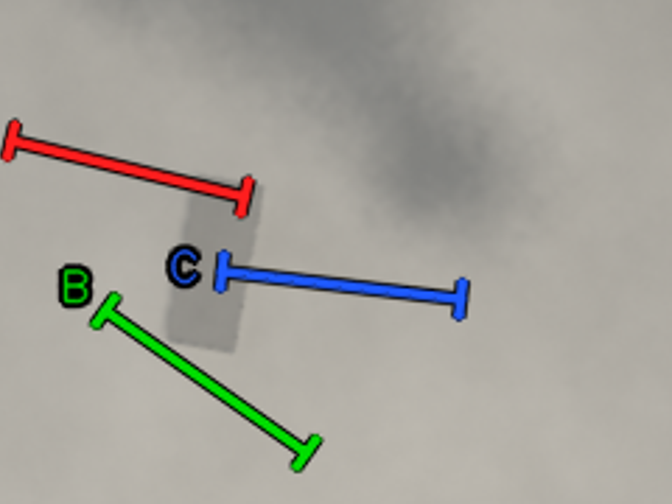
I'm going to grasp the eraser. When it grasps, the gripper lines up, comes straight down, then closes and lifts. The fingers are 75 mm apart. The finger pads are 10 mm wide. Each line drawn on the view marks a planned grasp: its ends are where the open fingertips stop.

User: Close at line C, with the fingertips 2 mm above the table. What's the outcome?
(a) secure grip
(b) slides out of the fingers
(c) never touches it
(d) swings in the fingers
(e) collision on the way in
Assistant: e
